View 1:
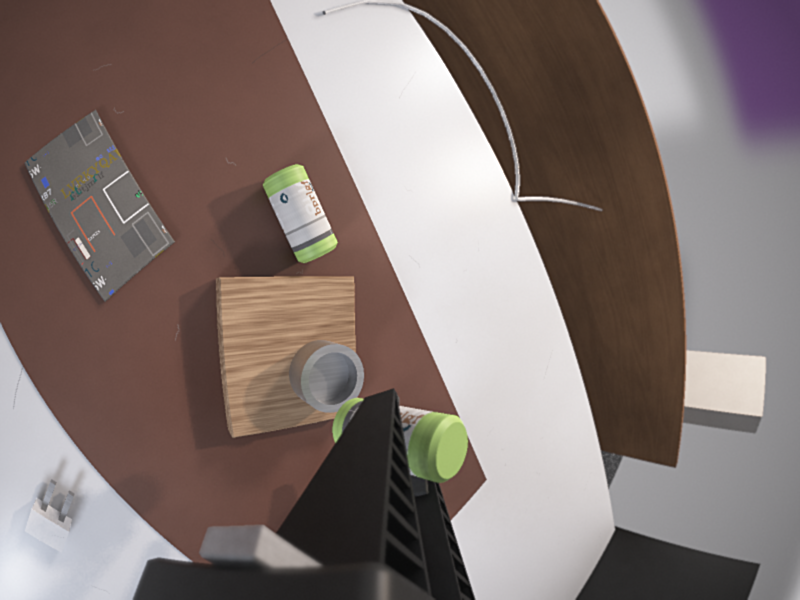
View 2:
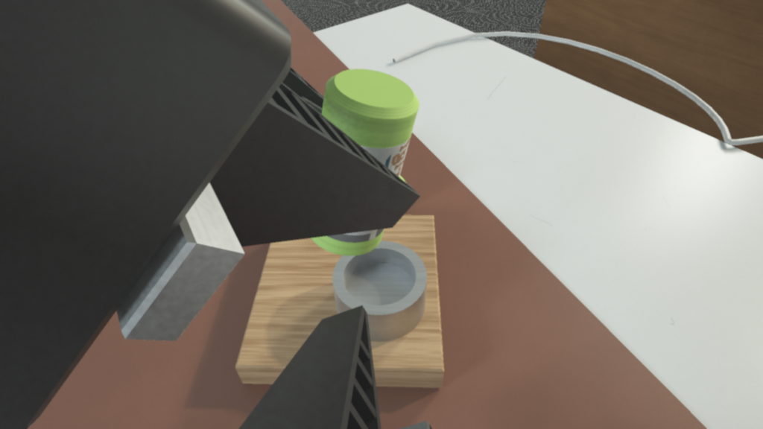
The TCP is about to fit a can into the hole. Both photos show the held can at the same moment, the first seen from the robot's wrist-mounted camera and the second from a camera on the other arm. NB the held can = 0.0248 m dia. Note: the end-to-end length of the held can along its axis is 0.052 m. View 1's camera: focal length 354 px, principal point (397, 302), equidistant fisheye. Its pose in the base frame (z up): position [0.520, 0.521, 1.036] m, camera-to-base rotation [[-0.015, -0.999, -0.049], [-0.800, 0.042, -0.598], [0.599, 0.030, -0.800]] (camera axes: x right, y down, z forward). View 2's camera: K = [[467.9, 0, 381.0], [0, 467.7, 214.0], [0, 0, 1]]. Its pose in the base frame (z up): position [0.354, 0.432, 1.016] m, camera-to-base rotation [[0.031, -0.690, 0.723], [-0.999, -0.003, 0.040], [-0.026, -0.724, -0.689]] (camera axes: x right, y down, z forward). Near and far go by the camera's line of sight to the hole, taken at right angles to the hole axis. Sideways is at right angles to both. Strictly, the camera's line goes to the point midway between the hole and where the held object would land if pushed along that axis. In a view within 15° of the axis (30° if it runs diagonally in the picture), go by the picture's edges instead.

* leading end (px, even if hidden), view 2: (343, 232)
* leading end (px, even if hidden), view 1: (351, 424)
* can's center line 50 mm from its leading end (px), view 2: (373, 93)
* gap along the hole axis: 36 mm

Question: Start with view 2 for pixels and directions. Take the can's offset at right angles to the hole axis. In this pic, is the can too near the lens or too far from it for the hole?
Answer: Too near

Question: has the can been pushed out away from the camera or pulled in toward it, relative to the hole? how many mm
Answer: pulled in toward the camera, 10 mm
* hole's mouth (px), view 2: (379, 275)
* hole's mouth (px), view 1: (333, 379)

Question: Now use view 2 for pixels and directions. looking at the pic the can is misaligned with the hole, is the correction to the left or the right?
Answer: to the right

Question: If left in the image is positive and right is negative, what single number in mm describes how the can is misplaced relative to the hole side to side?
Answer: +12 mm
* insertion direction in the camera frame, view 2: [0.03, 0.72, 0.69]

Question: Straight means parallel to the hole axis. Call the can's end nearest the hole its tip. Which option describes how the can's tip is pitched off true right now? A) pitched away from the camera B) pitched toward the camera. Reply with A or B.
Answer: B
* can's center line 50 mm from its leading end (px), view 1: (448, 449)
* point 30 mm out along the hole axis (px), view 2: (377, 221)
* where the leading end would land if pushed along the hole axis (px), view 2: (351, 298)
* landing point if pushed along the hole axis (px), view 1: (317, 402)
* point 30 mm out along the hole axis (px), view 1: (363, 392)

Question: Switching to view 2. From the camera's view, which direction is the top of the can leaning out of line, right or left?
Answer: Right

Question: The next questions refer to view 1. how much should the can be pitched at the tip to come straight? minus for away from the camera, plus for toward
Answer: -9°

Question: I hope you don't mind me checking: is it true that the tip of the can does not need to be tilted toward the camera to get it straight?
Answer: Yes
